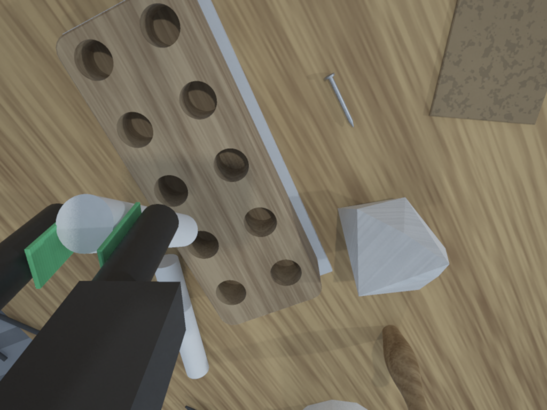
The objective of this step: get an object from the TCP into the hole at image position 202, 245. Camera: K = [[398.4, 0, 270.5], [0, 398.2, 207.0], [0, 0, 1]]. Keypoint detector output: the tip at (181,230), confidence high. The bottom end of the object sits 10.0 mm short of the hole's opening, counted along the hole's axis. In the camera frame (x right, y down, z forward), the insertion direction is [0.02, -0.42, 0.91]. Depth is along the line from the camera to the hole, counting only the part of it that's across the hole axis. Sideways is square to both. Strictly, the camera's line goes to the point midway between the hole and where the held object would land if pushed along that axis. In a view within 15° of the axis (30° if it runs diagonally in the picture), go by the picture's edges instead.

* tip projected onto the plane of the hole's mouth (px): (185,221)
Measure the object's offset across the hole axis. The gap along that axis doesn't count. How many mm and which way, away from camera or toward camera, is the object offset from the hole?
9.9 mm toward the camera.
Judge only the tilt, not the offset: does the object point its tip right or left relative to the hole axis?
right
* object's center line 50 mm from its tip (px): (146,227)
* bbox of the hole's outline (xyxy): [186, 230, 218, 258]
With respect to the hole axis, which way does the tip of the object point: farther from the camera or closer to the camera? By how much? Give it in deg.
farther, 26 degrees
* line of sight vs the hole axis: 32 degrees
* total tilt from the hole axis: 29 degrees
